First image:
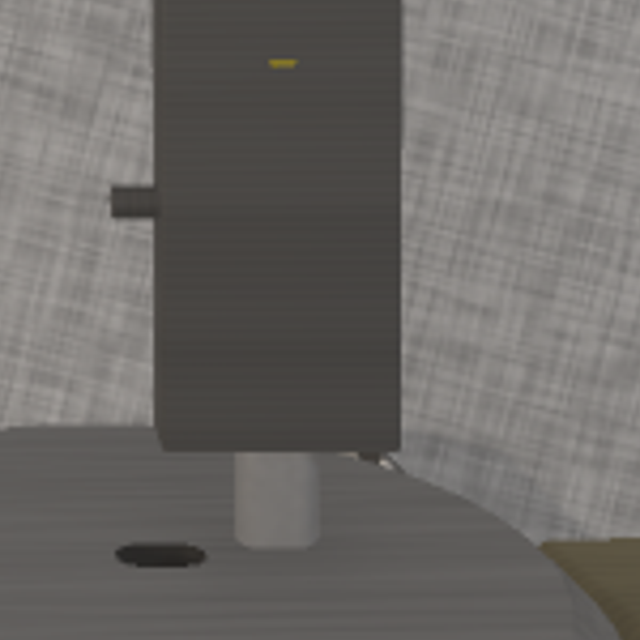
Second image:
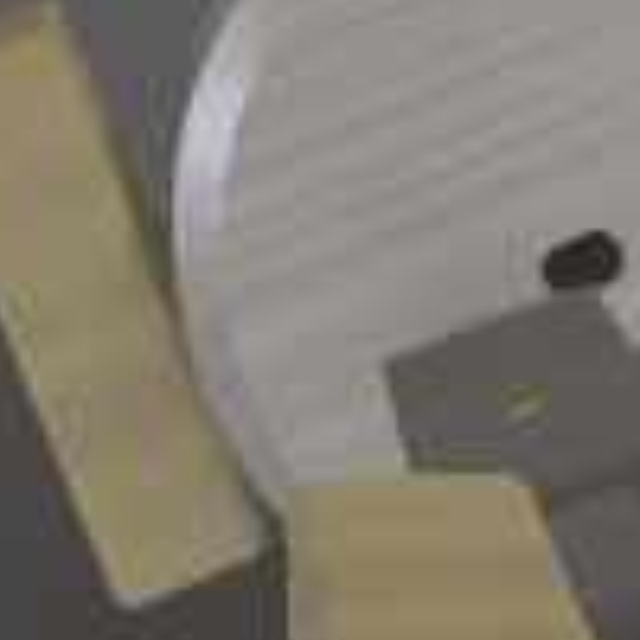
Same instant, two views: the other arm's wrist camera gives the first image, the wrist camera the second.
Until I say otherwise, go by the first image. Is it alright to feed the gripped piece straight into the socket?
Not yet. Tilt the gripped piece's rear end 2° away from the viewer, pivoting on its tip. Roll it 3° anticlockwise, as seen from its rear end. Shift the gripped piece 5.7 mm to the left and 2.6 mm toward the viewer. Then guide it straight in.

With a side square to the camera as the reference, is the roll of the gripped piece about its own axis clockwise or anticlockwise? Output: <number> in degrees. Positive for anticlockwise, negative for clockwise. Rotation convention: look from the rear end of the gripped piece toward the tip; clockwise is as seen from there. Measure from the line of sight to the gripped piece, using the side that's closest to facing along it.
+11
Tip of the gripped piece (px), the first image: x=275, y=538
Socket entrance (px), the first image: x=160, y=555
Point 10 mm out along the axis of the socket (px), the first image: x=158, y=359
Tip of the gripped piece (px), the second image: x=488, y=334
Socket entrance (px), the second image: x=583, y=264
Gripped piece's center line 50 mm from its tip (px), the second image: x=614, y=618
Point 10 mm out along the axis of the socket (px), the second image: x=610, y=309
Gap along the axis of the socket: 0.2 mm
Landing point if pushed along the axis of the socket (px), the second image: x=488, y=333
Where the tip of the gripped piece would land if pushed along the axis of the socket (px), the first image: x=275, y=542

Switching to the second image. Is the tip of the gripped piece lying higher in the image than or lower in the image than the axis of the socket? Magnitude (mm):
Lower, 3.6 mm
